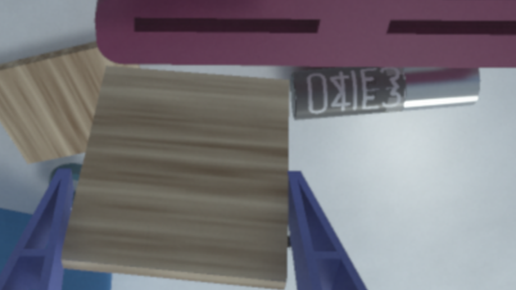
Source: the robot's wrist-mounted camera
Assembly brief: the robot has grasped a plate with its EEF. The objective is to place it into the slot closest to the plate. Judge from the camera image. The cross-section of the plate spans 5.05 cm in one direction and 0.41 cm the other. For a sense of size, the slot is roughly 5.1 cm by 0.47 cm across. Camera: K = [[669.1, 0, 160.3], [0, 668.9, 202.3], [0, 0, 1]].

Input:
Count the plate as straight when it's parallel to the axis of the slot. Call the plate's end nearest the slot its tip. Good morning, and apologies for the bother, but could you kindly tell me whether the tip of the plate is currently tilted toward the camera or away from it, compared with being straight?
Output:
Toward

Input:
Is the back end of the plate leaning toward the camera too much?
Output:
No

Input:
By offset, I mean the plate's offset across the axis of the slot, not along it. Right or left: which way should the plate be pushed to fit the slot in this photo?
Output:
It should be pushed to the right.

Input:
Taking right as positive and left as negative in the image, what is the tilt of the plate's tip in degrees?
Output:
6°

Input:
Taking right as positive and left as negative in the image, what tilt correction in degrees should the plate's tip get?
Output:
-6°

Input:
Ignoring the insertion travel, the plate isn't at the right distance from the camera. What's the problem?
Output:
It's too far from the camera.

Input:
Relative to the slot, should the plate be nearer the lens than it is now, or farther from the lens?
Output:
Nearer

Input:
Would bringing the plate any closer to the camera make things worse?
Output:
No
